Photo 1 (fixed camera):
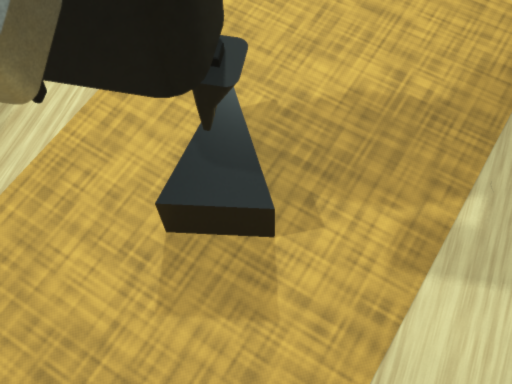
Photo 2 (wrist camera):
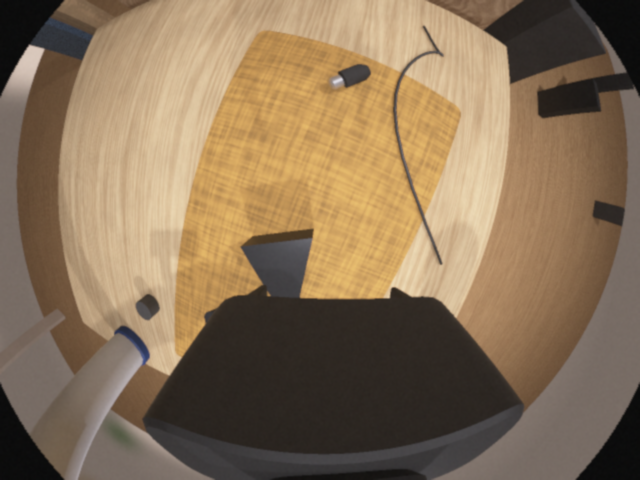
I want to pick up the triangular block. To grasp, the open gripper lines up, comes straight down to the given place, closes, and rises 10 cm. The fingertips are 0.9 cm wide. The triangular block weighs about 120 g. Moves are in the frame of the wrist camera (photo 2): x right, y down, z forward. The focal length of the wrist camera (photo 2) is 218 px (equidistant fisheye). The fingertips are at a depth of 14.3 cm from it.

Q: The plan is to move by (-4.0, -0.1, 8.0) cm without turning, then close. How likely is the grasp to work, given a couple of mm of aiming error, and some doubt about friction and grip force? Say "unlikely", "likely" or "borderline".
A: likely

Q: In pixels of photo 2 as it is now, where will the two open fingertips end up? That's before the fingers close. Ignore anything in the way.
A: (248, 271) and (328, 274)

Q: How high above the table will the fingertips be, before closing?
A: 1.6 cm

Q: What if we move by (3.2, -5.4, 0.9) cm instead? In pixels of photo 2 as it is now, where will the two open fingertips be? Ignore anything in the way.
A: (314, 211) and (425, 216)

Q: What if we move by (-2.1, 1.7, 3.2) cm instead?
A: (253, 300) and (353, 303)
